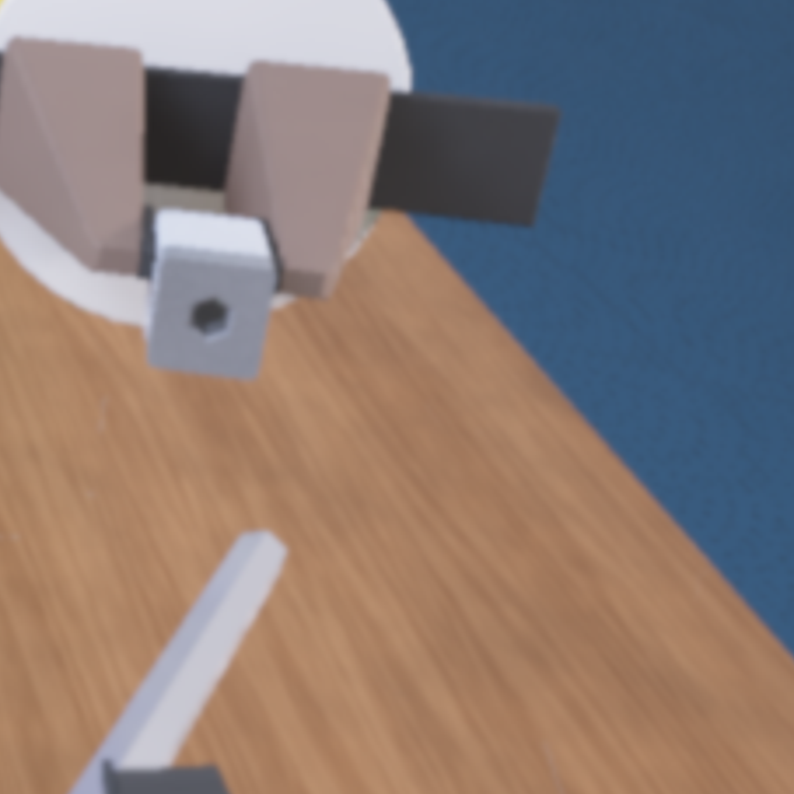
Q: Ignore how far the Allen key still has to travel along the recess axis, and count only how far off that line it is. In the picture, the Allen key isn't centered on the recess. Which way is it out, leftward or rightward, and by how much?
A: Rightward, 0.8 mm
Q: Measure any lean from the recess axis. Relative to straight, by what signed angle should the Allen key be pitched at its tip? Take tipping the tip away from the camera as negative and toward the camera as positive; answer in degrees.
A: +6°
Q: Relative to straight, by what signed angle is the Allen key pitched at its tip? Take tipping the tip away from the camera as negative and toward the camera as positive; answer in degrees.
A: -6°
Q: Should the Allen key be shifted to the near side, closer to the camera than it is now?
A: No
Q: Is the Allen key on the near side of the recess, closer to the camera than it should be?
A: Yes
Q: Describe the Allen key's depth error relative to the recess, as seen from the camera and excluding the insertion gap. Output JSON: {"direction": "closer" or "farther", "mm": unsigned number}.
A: {"direction": "closer", "mm": 3.3}
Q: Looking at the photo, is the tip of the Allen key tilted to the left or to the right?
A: To the right.
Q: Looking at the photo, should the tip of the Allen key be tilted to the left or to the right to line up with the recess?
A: To the left.
